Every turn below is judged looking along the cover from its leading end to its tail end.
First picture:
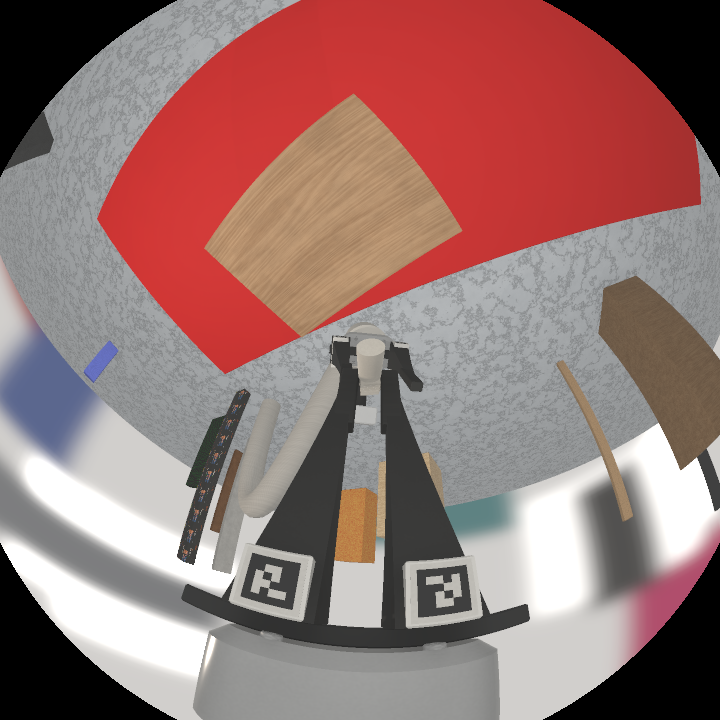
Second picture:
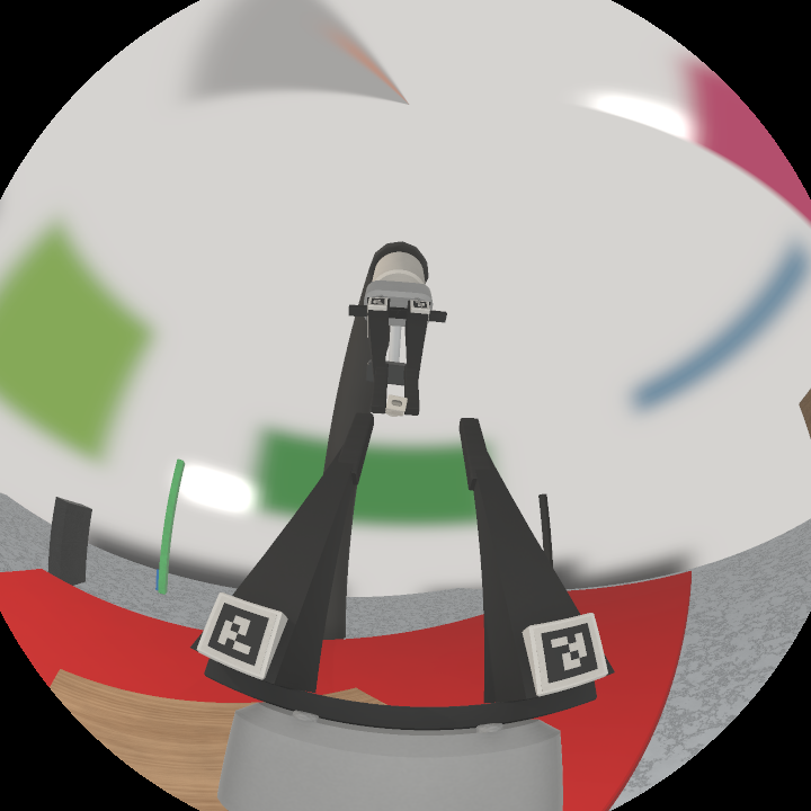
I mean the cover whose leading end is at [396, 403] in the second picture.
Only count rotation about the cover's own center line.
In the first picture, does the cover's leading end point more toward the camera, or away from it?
Away
